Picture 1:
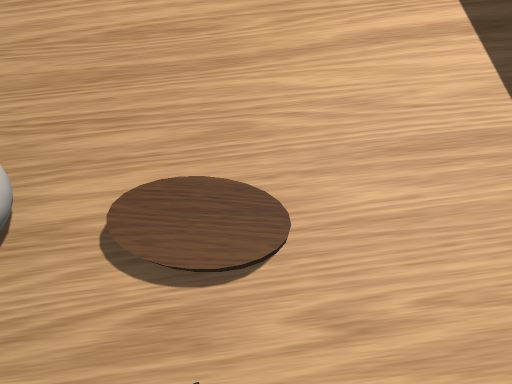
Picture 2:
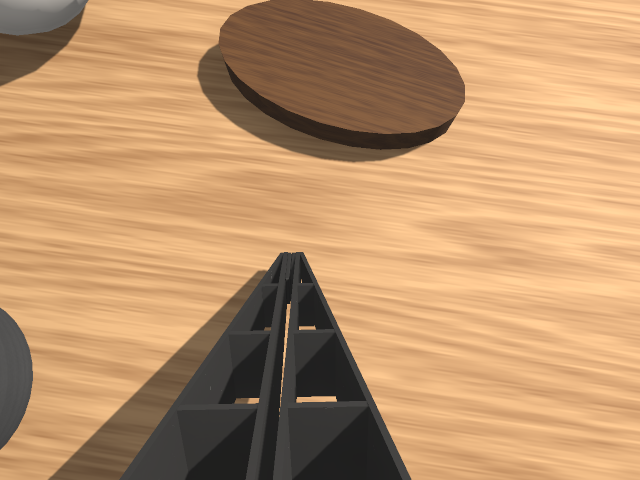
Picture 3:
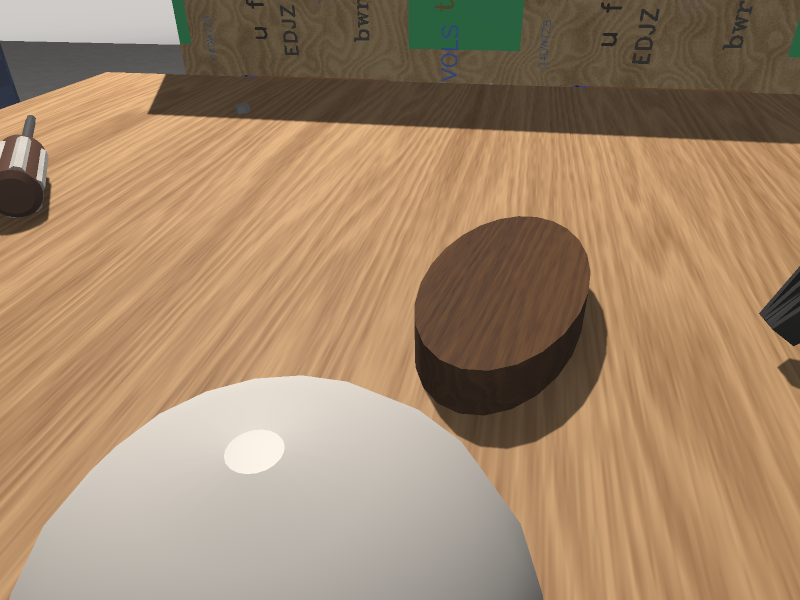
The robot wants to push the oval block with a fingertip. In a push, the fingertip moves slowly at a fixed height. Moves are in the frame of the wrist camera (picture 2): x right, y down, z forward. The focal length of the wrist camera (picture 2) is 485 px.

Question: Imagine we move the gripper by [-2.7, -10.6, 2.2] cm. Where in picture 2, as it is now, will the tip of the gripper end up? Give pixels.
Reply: [232, 13]

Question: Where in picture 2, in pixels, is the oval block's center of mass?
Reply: [339, 74]

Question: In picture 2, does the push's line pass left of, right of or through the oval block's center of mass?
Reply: Left of it

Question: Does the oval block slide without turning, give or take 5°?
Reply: No
